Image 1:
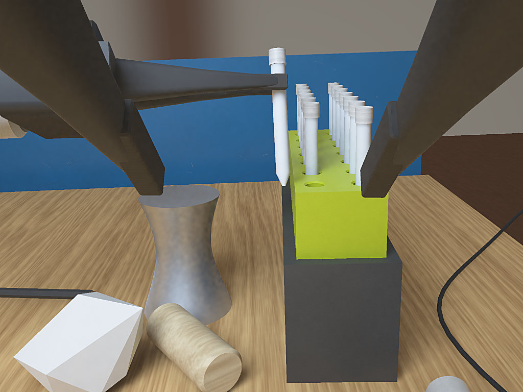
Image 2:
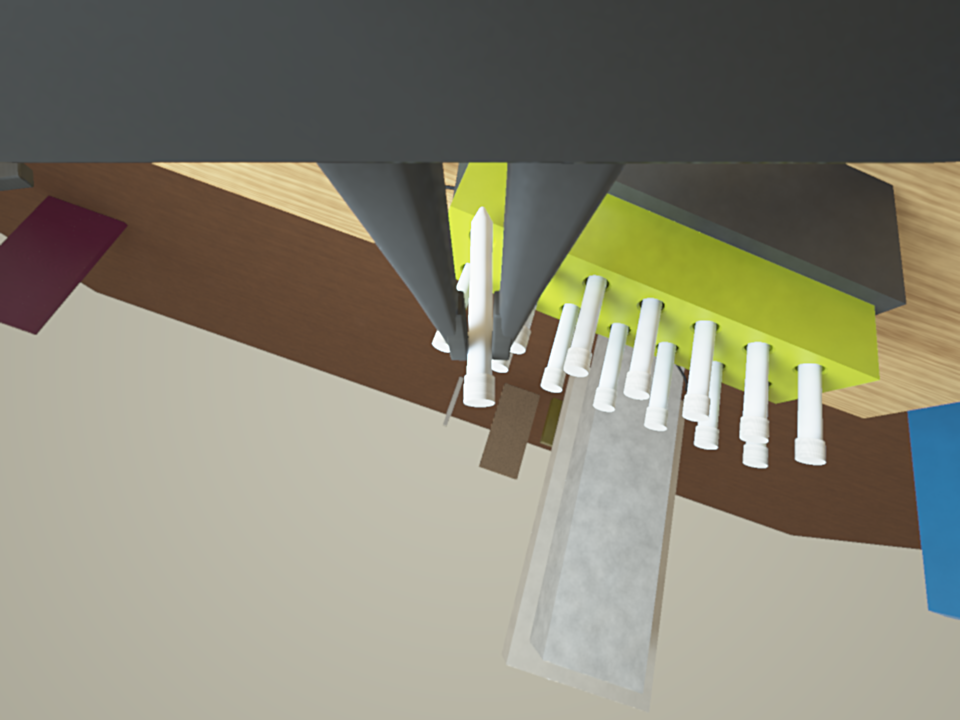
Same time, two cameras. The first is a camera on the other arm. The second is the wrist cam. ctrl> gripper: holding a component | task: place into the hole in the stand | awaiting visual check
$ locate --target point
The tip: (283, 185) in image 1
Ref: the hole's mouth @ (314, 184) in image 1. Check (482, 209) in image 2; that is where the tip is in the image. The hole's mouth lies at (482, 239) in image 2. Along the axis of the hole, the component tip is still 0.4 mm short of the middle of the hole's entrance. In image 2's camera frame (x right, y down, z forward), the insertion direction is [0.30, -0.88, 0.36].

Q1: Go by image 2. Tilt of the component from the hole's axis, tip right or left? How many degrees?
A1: Left, 16.7°
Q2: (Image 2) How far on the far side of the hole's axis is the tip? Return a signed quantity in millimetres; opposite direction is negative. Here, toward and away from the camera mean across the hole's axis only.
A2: -17.5
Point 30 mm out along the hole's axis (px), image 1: (314, 132)
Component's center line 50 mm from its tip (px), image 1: (279, 97)
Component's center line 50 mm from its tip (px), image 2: (480, 325)
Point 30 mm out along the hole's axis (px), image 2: (459, 296)
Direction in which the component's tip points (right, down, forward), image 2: [0.02, -0.94, 0.34]
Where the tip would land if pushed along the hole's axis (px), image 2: (483, 208)
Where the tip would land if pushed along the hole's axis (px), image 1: (283, 186)
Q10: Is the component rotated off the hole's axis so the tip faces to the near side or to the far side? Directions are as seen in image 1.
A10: Near side
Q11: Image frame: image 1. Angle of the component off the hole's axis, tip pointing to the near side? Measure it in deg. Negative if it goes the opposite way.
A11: 16.8
